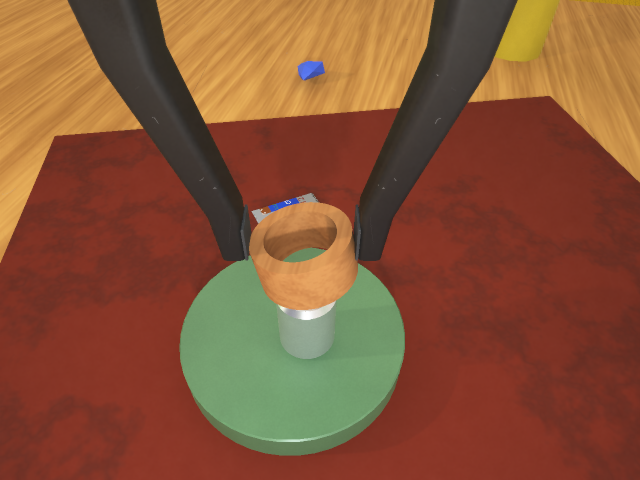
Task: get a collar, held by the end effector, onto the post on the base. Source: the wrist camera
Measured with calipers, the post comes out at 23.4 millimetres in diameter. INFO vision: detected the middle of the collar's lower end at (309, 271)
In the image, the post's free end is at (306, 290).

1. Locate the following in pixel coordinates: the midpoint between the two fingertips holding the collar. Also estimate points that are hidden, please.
(302, 247)

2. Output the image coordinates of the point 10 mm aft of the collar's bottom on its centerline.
(304, 252)

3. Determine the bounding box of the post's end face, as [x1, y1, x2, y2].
[280, 270, 331, 311]

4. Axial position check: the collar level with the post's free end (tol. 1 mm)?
no

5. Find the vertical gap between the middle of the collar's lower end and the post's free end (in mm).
10.9 mm

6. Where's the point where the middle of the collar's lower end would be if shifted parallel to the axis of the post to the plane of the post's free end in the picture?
(309, 290)

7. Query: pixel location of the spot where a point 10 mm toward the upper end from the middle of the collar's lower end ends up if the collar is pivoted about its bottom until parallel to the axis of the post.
(309, 253)

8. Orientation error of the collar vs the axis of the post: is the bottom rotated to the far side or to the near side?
near side

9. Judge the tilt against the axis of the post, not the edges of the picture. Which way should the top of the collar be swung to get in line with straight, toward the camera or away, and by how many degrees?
Toward the camera, 4°

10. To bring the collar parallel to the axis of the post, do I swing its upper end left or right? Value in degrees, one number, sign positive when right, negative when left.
10

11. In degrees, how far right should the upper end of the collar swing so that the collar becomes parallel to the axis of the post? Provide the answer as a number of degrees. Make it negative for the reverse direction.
10

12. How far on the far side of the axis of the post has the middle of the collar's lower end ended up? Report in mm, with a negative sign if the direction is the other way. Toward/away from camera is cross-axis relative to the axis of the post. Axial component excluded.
0.0
